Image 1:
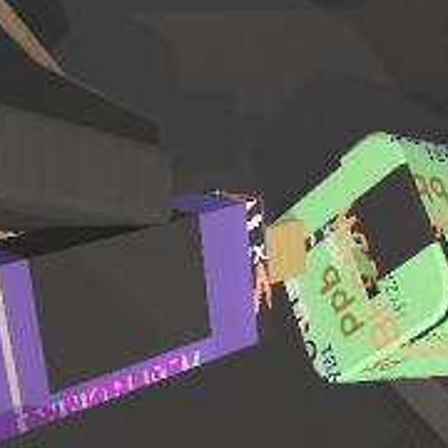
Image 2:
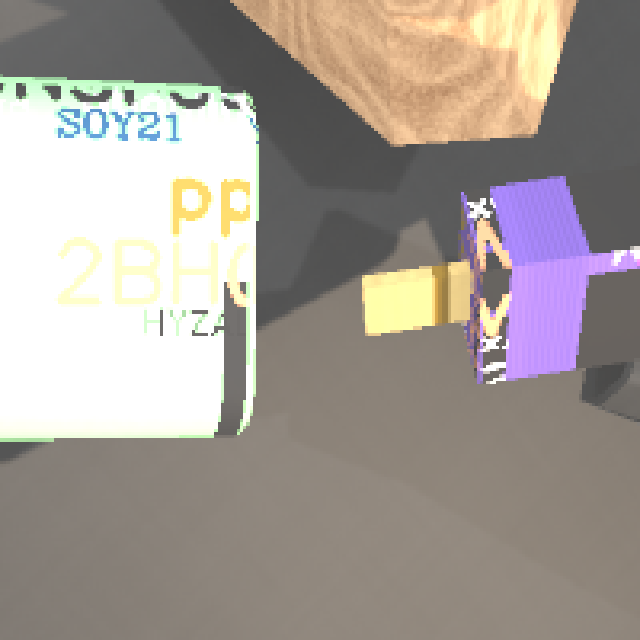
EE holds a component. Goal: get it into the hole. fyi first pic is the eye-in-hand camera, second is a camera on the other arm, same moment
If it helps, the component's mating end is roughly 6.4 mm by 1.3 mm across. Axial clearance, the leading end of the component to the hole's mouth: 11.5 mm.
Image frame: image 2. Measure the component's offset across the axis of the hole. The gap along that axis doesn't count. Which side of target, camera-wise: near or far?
Far.

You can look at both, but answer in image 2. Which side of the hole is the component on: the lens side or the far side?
the far side
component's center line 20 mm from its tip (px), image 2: (605, 270)
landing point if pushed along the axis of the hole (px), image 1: (369, 249)

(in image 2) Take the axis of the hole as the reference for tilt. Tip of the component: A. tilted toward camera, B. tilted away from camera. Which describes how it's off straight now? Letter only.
B
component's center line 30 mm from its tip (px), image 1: (72, 315)
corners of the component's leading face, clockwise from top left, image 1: (295, 217), (303, 218), (306, 272), (299, 270)
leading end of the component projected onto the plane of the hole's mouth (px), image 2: (224, 305)
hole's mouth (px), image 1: (364, 269)
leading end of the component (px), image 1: (301, 244)
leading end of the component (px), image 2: (363, 306)

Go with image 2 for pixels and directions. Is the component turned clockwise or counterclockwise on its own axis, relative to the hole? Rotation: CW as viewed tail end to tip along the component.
clockwise

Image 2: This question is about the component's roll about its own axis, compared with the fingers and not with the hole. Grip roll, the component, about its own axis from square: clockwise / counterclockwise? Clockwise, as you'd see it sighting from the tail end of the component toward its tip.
clockwise
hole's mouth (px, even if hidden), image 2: (229, 281)
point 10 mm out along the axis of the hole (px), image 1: (305, 266)

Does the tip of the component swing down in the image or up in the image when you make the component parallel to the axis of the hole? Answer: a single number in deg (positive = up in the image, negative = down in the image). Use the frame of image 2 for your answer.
9

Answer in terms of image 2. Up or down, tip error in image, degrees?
Down 9°

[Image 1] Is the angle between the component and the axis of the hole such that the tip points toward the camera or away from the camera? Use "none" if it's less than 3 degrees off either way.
none
